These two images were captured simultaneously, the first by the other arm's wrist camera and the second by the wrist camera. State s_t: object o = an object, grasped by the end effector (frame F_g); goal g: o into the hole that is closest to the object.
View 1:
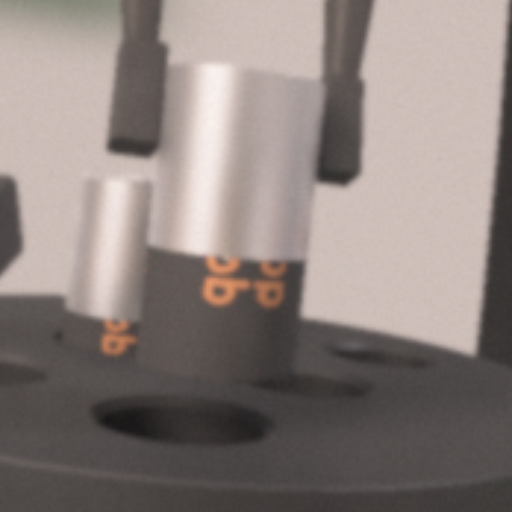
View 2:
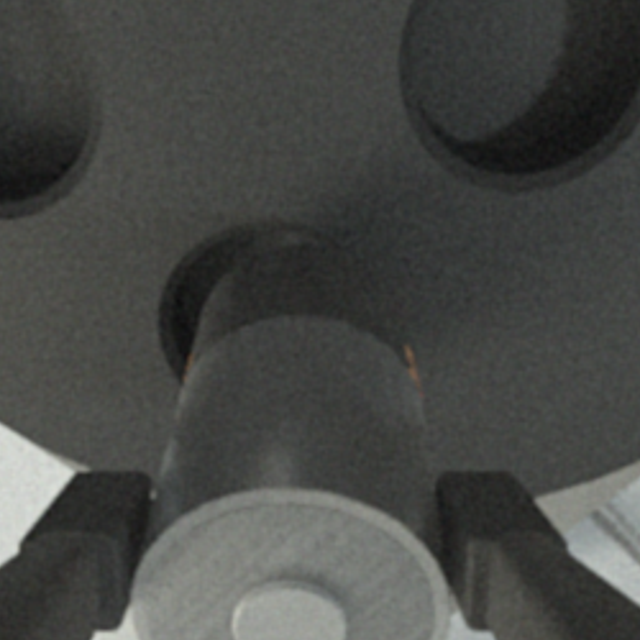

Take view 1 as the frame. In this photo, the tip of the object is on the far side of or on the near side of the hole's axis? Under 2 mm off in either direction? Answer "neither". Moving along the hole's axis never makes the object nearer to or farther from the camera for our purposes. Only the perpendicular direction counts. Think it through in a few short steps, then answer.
View 1: tip at (216, 365), hole at (184, 418)
View 2: tip at (305, 344), hole at (270, 331)
Let g be the gap along the axis, d the offset away from view 1's camera, and s the offset to the right in view 1
s ≈ 5.0 mm
In view 1 it looks 11.2 mm out along the axis: 0.97 g + 0.25 d = 11.2
In view 2 it looks 1.6 mm out along the axis: 0.45 g - 0.89 d + 0.1 s = 1.6
Solving: g = 10.5 mm, d = 4.1 mm
Answer: Far side
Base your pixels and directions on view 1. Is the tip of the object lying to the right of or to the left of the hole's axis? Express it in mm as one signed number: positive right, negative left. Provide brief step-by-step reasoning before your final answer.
Tip at (216, 365), hole at (184, 418)
Gap along the axis ≈ 10.5 mm
Pushed straight in, it lands at (209, 415)
Its miss has a component of 24.8 px right
Scale that way ≈ 4.92 px/mm
Offset = 24.8 / 4.92 = 5.0 mm
Answer: 5.0
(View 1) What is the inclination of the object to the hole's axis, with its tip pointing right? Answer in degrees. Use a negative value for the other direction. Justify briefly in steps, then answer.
Tip at (216, 365)
50 mm back along its center line: (241, 127)
If it were straight, that would be at (246, 128)
The difference has a component of 4.8 px left
At about 4.86 px/mm, that's 4.8 / 4.86 = 1.0 mm
Its rear end leans asin(1.0 / 50) = 1° that way, so its tip points right
Answer: 1
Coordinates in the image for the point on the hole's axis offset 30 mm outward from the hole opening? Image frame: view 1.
(202, 272)
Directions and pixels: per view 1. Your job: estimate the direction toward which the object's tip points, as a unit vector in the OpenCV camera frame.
[-0.11, 0.99, 0.01]
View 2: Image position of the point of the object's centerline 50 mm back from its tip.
(293, 551)
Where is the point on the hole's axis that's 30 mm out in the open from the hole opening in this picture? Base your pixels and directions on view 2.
(263, 428)
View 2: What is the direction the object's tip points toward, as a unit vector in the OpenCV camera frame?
[0.02, -0.59, 0.81]
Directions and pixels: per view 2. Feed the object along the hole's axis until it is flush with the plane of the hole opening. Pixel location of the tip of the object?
(305, 314)
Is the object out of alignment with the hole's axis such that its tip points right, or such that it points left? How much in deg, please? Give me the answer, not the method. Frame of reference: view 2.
Right, 1°
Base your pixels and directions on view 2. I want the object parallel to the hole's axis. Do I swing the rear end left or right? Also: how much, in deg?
Right, 1°
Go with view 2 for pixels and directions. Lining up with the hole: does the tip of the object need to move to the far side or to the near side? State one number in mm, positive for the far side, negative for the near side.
3.3
